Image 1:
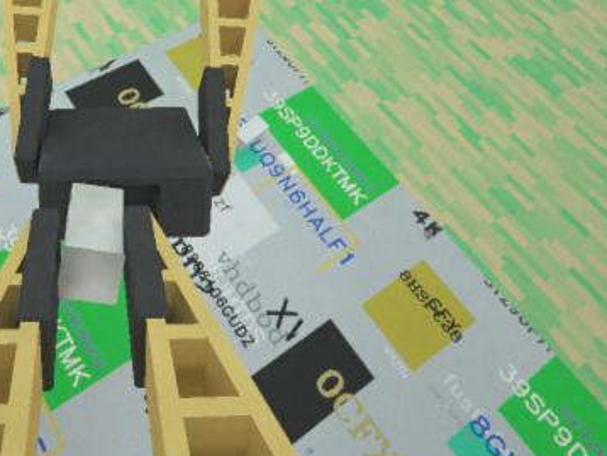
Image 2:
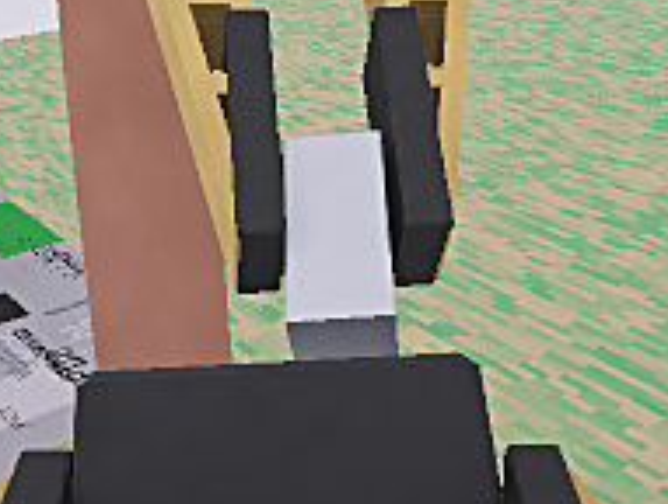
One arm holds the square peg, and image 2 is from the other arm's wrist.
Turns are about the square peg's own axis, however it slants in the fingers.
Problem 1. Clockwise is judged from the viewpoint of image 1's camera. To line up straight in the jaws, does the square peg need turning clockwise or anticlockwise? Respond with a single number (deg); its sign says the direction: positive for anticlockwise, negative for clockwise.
9
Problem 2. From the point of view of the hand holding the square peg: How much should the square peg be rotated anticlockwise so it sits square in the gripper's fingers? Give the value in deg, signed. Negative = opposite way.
9
